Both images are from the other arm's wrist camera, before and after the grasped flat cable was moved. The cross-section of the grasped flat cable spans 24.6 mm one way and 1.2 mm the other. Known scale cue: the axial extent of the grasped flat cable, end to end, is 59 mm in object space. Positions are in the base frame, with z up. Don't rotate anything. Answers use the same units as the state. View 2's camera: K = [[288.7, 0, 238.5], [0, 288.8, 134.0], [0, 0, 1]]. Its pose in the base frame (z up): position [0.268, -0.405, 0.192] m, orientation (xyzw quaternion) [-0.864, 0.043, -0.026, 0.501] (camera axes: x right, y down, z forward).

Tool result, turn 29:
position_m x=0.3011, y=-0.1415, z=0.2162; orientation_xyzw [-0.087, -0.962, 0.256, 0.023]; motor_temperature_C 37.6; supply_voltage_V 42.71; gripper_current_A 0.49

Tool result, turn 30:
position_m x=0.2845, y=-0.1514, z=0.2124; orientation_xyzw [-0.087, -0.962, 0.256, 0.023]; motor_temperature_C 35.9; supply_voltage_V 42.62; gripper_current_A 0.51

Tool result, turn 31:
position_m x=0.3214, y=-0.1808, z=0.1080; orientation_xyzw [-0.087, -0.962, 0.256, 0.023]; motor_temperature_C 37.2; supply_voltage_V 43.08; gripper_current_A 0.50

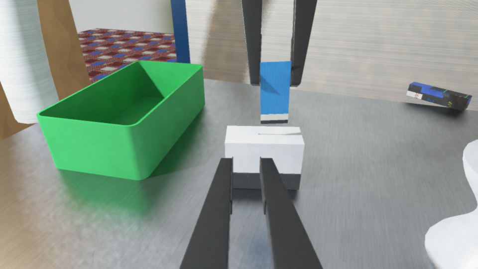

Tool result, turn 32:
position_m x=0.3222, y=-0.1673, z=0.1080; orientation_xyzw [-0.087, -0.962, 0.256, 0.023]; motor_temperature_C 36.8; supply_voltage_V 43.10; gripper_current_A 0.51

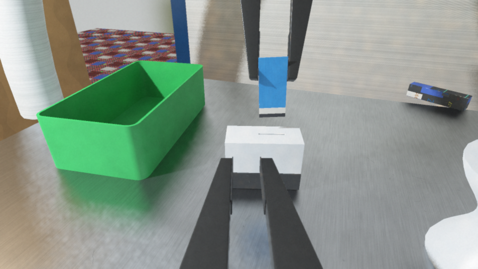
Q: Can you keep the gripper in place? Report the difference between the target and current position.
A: x=0.0000, y=0.0000, z=0.0000
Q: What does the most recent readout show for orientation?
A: [-0.087, -0.962, 0.256, 0.023]
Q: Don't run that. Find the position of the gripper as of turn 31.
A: x=0.3214, y=-0.1808, z=0.1080
